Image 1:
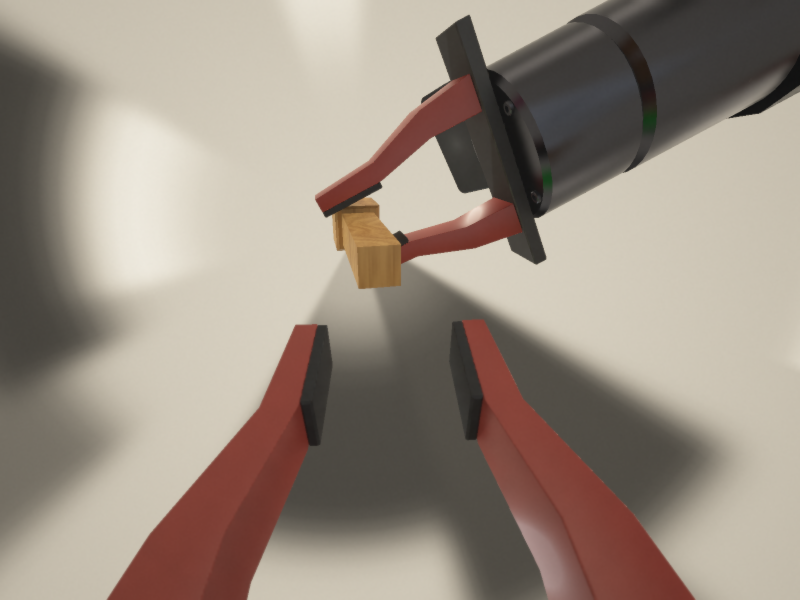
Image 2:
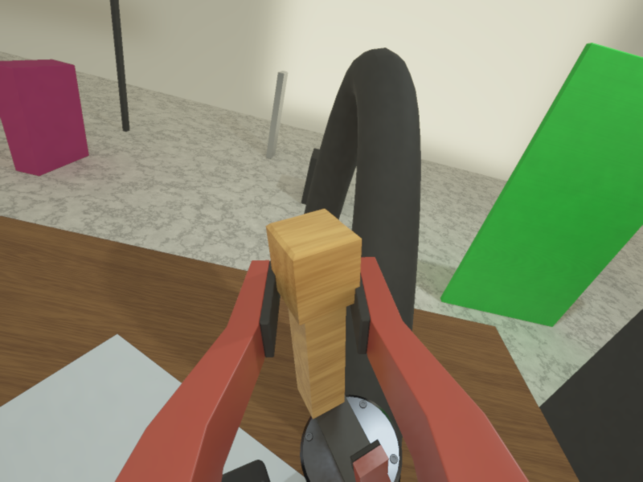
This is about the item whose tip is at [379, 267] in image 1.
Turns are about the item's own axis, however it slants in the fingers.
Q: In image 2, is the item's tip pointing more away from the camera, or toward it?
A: away

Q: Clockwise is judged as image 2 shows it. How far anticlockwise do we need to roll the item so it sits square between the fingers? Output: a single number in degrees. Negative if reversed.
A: -26

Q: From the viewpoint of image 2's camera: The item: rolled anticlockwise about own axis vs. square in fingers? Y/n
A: yes

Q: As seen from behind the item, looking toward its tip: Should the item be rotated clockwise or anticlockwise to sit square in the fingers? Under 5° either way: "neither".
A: clockwise

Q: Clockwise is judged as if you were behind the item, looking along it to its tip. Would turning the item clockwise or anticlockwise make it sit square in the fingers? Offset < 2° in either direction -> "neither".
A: clockwise
